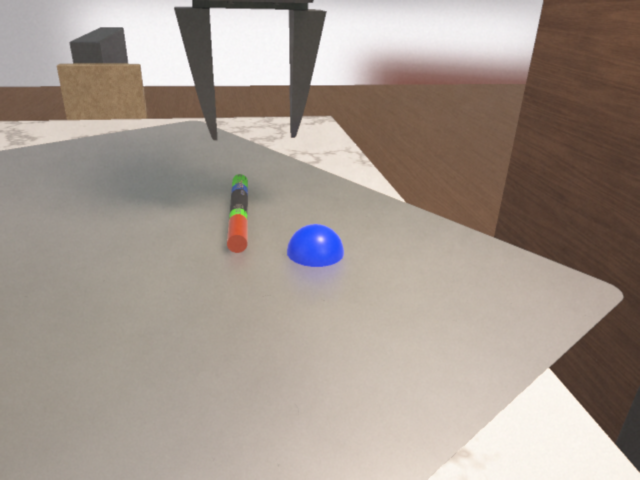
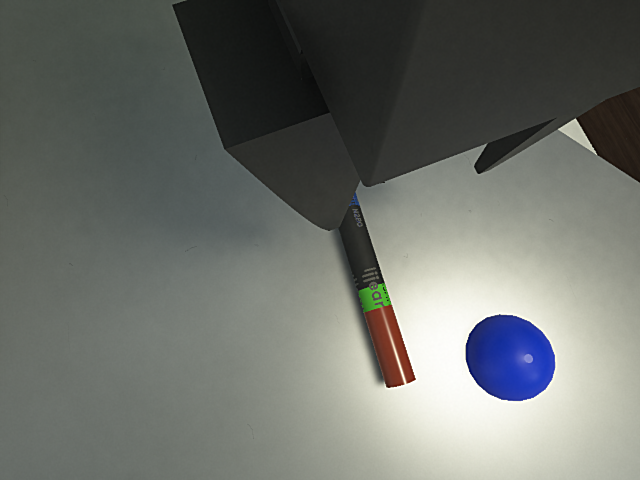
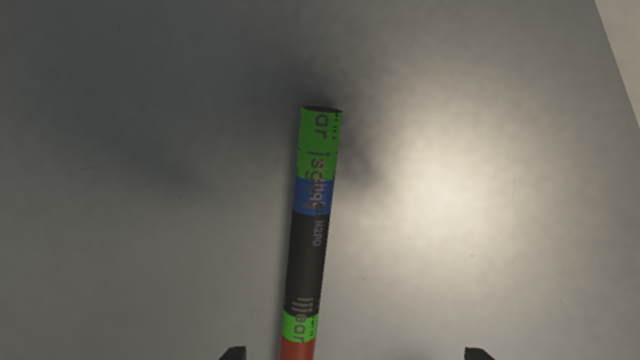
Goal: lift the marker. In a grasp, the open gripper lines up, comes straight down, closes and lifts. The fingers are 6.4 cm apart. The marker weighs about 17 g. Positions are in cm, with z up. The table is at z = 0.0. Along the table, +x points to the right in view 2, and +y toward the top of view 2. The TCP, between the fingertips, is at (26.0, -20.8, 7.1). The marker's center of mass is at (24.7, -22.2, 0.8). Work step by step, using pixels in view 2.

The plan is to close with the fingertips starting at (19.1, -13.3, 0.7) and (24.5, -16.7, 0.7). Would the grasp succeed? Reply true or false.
Open fingertips: (269, 119) and (356, 169)
Their height above the table: 0.7 cm
Way in: clear.
The fingers overlap it by 0.9 cm from their tips.
They only catch its edge, so the first finger pushes it aside.
Answer: false
